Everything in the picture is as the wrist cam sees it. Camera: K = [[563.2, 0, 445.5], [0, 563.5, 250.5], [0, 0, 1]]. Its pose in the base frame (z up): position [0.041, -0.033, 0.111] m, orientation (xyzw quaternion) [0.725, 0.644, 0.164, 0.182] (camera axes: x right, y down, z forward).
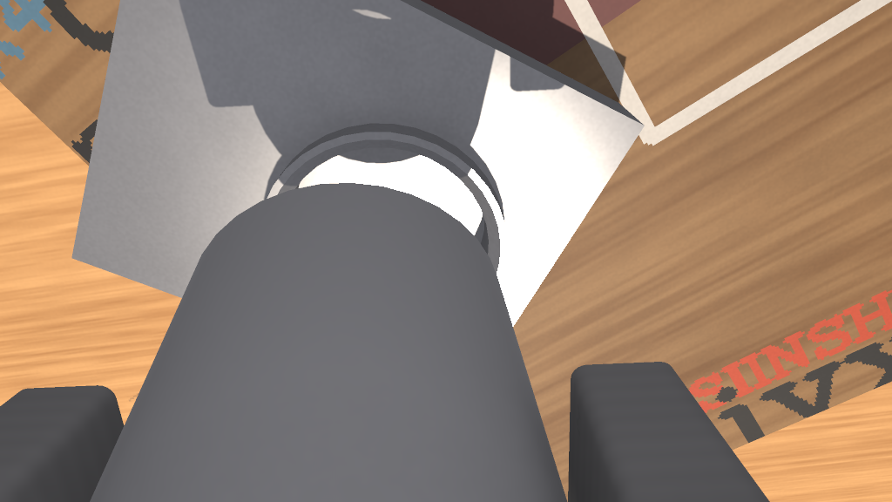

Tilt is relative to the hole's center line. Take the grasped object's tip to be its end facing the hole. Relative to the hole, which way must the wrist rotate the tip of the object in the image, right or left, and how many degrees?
Right, 7 degrees

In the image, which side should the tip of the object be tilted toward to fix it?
Right

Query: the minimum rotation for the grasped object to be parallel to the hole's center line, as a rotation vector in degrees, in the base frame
[5, -6, 0]

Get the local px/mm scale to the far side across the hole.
4.8

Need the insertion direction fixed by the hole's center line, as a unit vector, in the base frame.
[0.00, 0.00, -1.00]

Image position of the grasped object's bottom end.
(351, 319)

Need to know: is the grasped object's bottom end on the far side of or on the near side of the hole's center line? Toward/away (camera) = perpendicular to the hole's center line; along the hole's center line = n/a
Near side

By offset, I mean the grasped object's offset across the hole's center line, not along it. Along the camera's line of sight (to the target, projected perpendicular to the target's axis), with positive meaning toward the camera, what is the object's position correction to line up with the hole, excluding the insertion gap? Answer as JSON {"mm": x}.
{"mm": -7.7}

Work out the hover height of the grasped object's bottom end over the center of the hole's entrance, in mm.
32.4 mm

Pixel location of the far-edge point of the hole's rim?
(365, 335)

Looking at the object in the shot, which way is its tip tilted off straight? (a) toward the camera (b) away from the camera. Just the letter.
a

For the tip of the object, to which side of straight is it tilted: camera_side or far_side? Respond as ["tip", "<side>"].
["tip", "camera_side"]

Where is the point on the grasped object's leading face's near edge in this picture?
(380, 186)

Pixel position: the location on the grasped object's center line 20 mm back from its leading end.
(344, 457)

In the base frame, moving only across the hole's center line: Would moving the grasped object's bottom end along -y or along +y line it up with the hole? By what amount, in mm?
-y, 0.3 mm

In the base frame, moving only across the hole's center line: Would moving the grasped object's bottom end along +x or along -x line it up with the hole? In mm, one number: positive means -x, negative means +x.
-8.1
